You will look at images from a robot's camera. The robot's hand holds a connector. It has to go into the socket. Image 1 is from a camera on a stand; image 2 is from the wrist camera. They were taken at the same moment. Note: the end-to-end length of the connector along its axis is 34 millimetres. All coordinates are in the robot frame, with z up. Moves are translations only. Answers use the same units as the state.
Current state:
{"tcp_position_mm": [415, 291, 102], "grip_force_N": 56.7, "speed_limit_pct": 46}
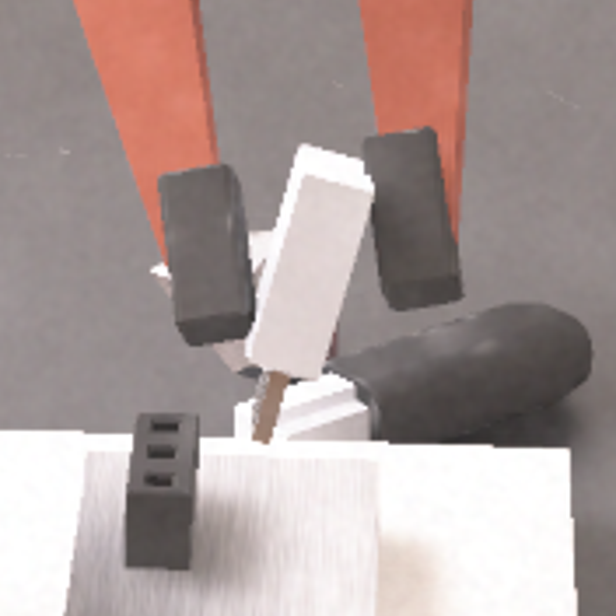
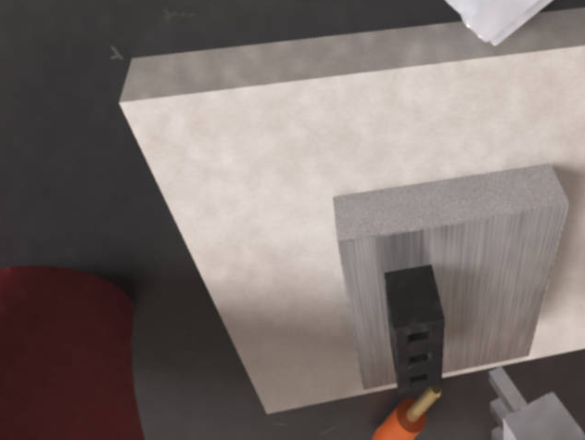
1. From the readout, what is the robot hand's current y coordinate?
291 mm

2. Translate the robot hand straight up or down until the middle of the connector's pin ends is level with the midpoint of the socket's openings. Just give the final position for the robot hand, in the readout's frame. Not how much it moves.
[415, 291, 95]
